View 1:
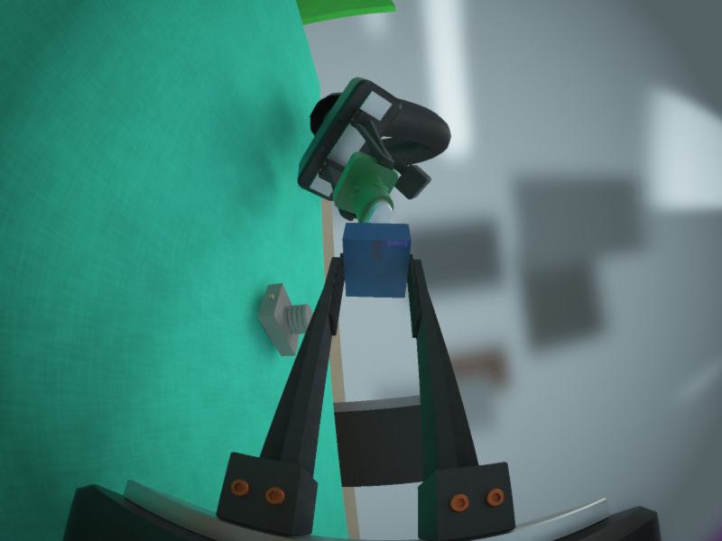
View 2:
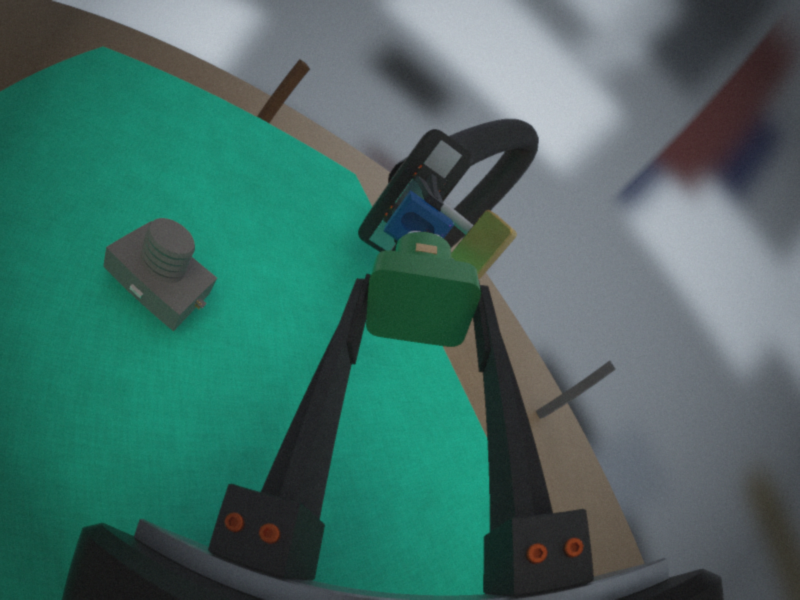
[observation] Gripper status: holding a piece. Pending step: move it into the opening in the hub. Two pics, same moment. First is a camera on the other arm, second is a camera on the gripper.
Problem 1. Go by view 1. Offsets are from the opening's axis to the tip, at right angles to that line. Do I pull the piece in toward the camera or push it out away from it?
Push it out away from the camera, 2.7 mm.
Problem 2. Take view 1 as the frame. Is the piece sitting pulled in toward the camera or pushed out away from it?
Pulled in toward the camera, 2.7 mm.
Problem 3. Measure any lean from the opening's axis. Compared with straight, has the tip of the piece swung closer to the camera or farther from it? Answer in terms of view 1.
farther
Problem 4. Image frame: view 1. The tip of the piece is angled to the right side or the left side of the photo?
It is angled to the right side.
